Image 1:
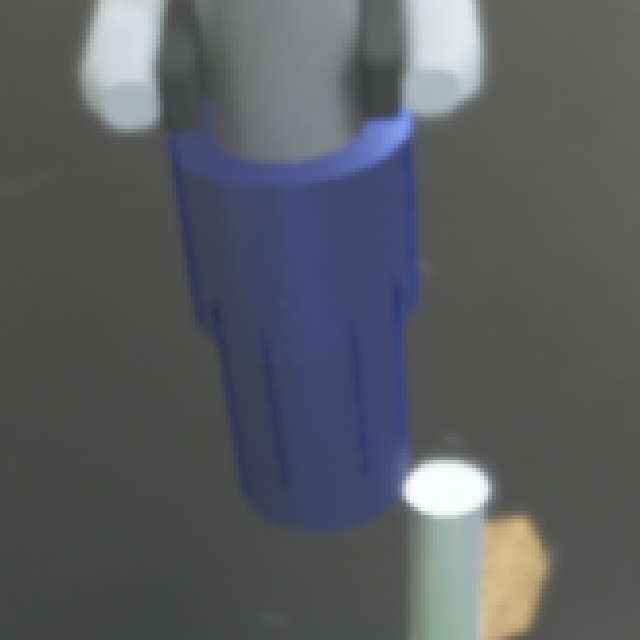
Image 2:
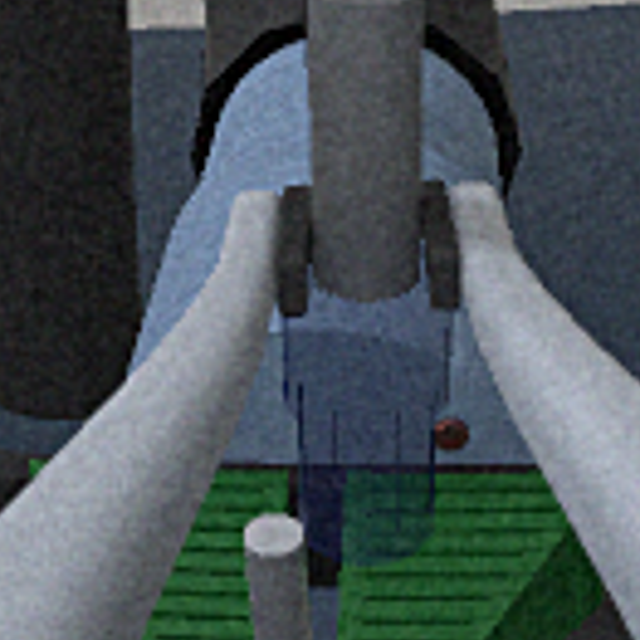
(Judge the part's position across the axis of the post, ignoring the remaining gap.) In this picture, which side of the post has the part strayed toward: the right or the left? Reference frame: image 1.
It has strayed toward the left.
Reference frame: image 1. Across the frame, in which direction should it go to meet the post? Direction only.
right
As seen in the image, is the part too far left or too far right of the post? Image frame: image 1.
Too far left
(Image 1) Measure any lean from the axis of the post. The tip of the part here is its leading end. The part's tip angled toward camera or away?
away
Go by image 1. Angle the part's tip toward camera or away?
toward
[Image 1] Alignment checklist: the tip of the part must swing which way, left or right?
left
